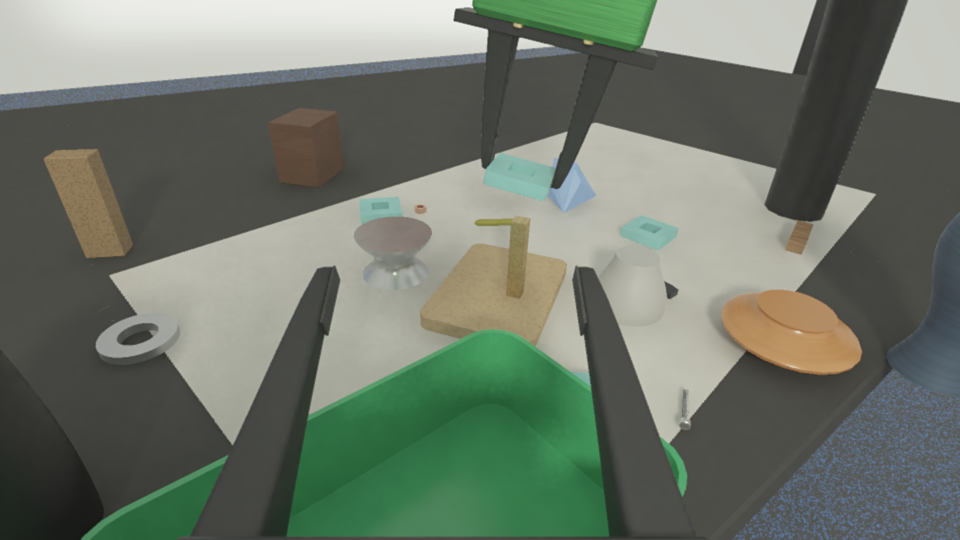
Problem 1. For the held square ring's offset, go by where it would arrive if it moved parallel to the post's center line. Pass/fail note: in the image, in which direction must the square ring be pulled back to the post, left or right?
Right
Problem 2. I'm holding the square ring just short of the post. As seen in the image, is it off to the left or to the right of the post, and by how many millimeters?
To the left, 2.5 mm
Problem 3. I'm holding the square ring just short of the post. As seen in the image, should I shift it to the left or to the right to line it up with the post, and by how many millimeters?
To the right, 2.5 mm
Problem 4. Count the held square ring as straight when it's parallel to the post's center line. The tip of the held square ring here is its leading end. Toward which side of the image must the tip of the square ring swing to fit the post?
Right
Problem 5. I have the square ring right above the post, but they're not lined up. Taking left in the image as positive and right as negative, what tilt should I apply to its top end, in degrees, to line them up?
9.0°
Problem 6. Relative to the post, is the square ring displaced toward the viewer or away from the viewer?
Toward the viewer
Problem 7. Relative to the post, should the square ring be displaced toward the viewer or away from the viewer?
Away from the viewer
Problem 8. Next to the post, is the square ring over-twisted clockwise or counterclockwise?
counterclockwise
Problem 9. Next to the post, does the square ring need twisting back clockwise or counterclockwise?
clockwise
